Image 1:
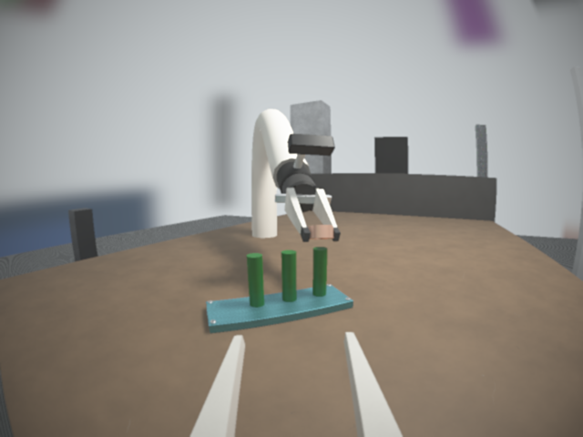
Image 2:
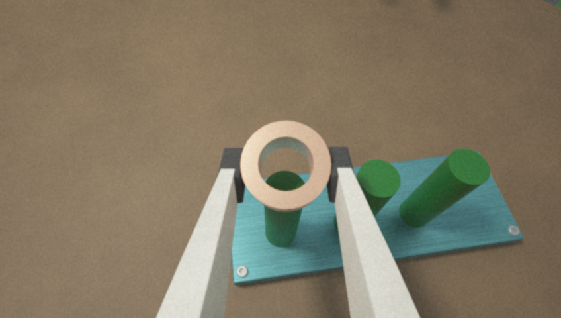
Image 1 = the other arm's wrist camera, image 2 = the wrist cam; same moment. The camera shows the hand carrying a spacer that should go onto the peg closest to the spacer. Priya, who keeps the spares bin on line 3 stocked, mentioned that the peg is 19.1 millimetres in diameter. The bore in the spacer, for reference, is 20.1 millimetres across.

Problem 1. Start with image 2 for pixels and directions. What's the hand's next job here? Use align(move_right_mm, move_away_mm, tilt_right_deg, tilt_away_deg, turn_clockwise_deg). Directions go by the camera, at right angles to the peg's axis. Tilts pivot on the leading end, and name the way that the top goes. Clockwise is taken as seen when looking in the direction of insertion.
align(0.4, -2.3, 1, 16, 0)
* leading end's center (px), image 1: (321, 238)
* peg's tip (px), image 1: (320, 248)
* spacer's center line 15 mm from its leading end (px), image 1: (320, 227)
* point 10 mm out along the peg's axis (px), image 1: (320, 240)
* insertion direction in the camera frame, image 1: [0.01, 0.99, 0.14]
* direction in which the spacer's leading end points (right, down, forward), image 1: [0.02, 0.99, -0.14]
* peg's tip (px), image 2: (284, 189)
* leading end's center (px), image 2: (285, 171)
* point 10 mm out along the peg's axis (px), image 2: (285, 180)
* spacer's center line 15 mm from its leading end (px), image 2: (285, 164)
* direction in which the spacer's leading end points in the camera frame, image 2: [0.02, 0.22, 0.97]
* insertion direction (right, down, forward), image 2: [-0.02, 0.48, 0.88]
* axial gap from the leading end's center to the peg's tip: 0.0132 m
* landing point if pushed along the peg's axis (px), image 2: (284, 185)
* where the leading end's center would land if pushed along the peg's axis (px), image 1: (320, 248)
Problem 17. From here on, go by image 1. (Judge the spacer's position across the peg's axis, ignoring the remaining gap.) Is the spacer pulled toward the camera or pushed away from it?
pulled
